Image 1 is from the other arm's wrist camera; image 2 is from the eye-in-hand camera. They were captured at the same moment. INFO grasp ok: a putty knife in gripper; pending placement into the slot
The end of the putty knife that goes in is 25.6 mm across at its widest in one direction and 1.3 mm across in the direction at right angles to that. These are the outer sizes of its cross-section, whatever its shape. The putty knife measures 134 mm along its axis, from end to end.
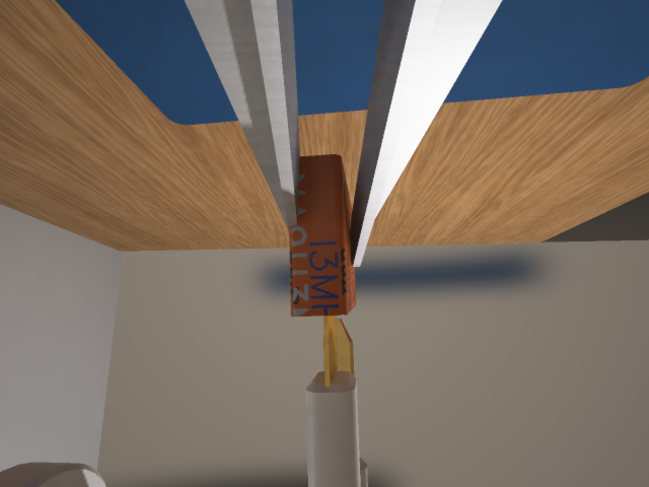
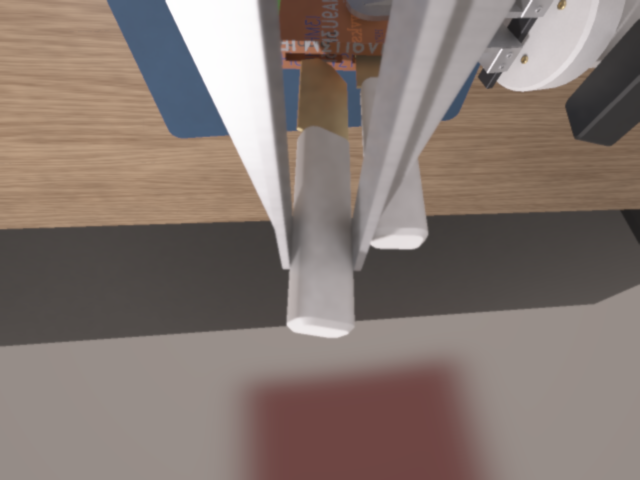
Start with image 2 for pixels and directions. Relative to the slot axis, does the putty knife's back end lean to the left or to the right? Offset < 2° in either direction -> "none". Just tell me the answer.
none

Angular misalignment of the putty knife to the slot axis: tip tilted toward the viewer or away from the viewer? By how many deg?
0.0°

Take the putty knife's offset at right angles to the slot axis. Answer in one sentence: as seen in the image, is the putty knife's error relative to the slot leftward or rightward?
Its error is rightward.

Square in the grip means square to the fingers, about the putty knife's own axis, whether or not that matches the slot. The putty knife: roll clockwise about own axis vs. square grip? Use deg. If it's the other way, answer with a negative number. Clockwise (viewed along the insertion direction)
29.1

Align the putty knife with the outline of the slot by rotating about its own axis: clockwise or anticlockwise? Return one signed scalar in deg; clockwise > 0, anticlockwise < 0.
-29.1
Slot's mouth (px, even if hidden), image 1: (338, 307)
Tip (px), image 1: (336, 318)
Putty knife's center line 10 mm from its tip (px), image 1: (336, 344)
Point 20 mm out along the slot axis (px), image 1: (340, 357)
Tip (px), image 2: (324, 62)
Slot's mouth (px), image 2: (313, 57)
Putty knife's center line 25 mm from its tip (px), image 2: (324, 98)
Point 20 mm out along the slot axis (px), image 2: (313, 85)
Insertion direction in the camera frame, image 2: [0.02, -0.88, 0.47]
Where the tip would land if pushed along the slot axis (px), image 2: (324, 57)
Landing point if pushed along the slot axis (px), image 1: (335, 307)
